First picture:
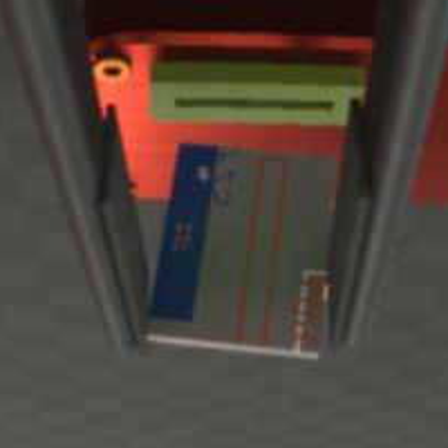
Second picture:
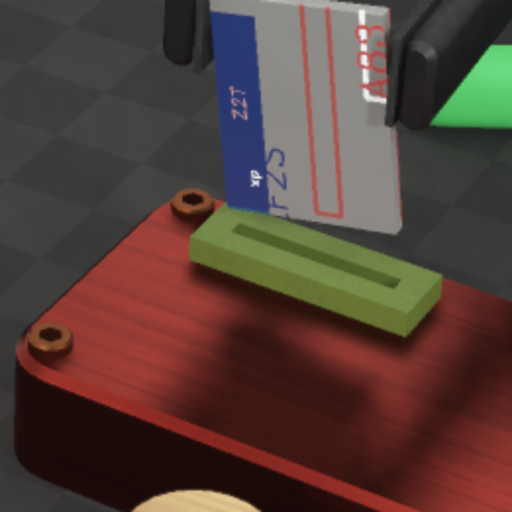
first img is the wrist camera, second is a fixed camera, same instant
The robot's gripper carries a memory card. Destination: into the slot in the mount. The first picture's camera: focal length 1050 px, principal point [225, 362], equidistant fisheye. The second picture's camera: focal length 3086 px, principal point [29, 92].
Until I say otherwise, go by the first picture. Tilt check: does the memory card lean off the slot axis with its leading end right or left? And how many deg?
right, 8°
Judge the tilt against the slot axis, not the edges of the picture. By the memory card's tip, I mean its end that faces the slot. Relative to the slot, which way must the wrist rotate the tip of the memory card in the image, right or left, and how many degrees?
Left, 8 degrees
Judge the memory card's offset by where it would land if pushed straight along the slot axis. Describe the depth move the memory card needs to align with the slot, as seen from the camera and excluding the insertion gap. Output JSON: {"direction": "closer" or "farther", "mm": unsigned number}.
{"direction": "closer", "mm": 2.3}
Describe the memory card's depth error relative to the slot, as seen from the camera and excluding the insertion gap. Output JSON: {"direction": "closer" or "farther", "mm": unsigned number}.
{"direction": "farther", "mm": 2.3}
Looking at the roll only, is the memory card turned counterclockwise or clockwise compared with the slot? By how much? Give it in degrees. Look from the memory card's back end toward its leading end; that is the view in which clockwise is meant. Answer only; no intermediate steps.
counterclockwise, 4°
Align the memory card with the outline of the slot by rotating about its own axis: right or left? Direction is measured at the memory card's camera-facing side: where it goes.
right
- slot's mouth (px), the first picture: [255, 103]
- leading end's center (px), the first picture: [257, 152]
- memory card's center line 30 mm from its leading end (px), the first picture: [233, 333]
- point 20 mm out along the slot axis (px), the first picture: [259, 218]
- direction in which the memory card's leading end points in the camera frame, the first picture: [0.13, -0.93, 0.36]
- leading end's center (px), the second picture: [313, 218]
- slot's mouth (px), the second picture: [315, 255]
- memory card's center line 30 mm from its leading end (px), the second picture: [299, 13]
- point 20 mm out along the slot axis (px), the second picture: [325, 128]
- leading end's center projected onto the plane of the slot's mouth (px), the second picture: [310, 264]
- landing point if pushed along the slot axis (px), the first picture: [256, 112]
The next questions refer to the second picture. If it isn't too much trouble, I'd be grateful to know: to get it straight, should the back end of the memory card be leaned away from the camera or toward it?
Toward
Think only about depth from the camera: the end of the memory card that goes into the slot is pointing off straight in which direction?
Toward the camera
